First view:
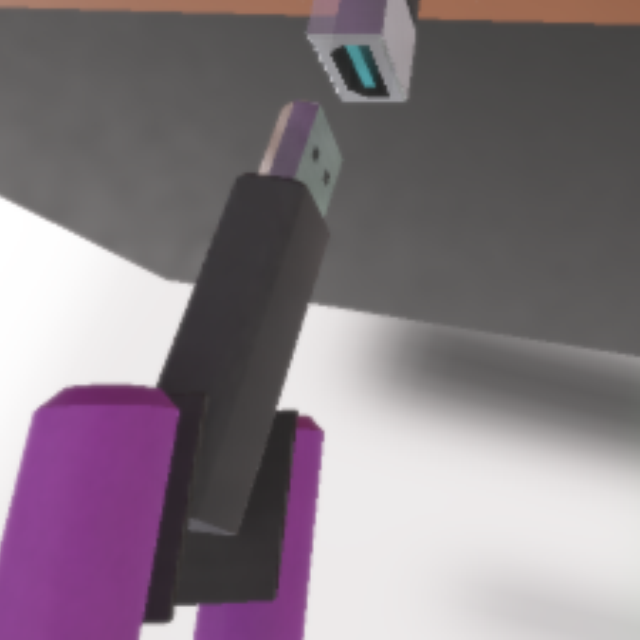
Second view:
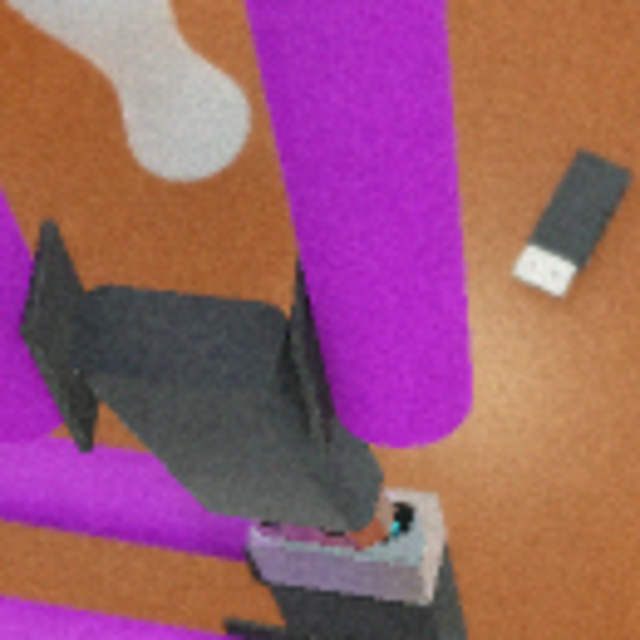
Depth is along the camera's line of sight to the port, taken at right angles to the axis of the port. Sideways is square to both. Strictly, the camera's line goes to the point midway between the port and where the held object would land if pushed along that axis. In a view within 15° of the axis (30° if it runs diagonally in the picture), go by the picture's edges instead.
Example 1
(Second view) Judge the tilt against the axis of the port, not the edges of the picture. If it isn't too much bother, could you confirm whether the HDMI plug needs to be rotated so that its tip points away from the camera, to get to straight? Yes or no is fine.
No

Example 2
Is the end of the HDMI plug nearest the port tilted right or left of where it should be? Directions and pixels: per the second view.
right

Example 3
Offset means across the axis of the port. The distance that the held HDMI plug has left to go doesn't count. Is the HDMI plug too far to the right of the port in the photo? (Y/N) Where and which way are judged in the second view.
N

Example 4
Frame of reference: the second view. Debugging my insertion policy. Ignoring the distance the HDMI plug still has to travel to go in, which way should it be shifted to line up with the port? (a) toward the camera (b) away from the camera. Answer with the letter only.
b
